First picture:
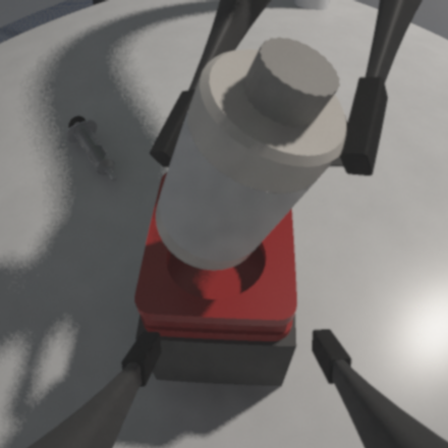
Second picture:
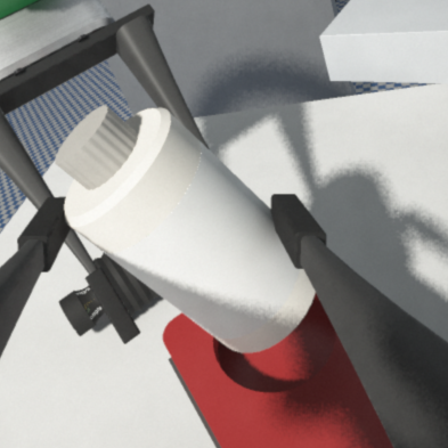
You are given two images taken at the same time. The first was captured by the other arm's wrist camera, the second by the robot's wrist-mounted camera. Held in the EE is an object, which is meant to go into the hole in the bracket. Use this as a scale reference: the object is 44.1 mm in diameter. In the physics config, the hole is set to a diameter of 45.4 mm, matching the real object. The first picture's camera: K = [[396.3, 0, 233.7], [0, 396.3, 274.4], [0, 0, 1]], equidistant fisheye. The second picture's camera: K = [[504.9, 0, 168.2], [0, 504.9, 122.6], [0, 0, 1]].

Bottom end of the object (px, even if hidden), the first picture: (207, 222)
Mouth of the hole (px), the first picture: (216, 256)
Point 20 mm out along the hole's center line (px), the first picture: (214, 227)
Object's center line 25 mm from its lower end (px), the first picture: (225, 190)
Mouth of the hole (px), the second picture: (271, 331)
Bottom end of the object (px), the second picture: (266, 292)
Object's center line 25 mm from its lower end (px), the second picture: (219, 252)
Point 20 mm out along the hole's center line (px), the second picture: (256, 296)
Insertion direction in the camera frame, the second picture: [0.36, 0.80, 0.48]
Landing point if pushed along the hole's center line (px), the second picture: (281, 329)
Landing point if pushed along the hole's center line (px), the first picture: (209, 252)
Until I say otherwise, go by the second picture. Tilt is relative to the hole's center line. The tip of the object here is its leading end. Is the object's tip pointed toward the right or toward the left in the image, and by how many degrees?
Toward the right, 21.3°
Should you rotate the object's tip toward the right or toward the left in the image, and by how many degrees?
Toward the left, 21.3°
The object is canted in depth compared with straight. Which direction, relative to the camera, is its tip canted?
Toward the camera
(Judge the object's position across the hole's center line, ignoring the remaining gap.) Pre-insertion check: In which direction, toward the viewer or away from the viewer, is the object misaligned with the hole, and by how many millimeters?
Toward the viewer, 1 mm
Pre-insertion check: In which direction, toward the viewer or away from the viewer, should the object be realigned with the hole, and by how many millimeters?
Away from the viewer, 1 mm
